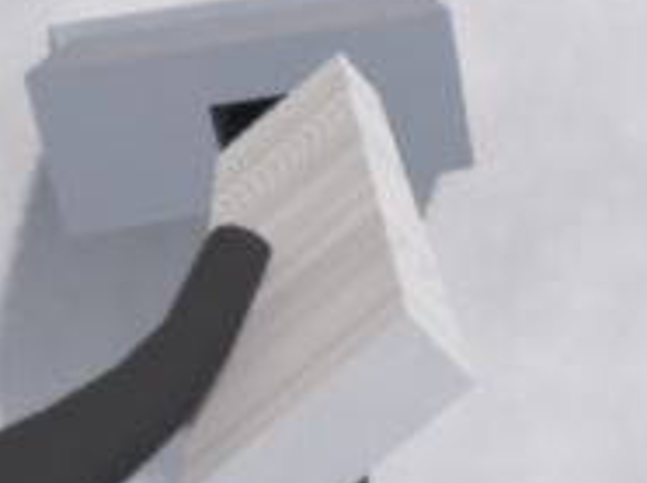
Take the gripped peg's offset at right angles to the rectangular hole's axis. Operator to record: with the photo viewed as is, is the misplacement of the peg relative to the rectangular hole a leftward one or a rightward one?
Rightward
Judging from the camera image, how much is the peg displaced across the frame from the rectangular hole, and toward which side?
1.0 mm toward the right
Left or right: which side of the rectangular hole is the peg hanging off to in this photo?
right
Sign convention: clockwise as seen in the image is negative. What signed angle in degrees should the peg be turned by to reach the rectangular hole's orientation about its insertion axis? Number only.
-31
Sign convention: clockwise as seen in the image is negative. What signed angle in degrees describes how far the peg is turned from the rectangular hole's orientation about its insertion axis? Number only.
31
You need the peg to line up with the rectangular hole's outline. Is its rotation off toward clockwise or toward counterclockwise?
It's off toward counterclockwise.
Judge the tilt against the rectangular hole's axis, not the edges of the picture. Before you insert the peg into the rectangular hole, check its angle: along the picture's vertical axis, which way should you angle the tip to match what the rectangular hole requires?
Down
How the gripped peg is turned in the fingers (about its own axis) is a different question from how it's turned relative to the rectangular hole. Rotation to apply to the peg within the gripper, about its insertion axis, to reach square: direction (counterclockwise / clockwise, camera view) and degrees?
counterclockwise, 8°
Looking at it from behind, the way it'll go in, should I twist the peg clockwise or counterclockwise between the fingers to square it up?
counterclockwise
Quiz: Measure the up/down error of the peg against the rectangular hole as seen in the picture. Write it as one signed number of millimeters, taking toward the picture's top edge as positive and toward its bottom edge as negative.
+1.8 mm
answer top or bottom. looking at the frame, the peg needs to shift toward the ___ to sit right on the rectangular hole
bottom
